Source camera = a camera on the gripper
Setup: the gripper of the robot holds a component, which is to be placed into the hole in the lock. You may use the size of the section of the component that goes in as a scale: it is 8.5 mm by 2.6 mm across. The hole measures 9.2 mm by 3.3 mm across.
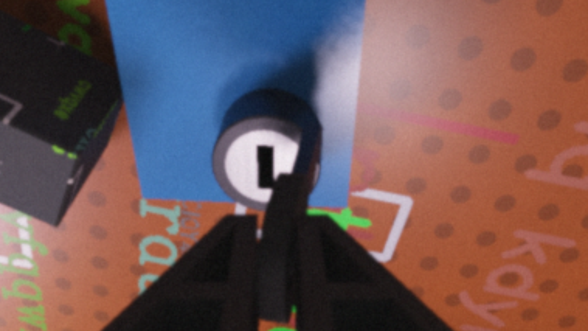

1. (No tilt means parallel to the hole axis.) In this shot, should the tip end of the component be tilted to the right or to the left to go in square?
It should be tilted to the left.

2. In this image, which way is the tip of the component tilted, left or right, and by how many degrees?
Right, 6 degrees

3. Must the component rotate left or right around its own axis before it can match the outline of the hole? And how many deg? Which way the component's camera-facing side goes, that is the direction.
0 degrees
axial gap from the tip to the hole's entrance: 0.4 mm

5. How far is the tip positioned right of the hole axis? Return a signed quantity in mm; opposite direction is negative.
7.8
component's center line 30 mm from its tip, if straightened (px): [306, 242]
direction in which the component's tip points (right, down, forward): [0.19, -0.73, 0.65]
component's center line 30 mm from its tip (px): [281, 258]

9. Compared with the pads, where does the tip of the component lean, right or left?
right
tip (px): [315, 133]

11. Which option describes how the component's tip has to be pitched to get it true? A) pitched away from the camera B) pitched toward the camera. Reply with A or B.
A

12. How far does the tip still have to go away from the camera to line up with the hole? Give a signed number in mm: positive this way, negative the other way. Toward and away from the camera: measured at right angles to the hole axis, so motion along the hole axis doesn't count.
8.2

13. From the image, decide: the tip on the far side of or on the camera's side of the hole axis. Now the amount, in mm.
camera's side, 8.2 mm
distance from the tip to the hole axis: 11.3 mm
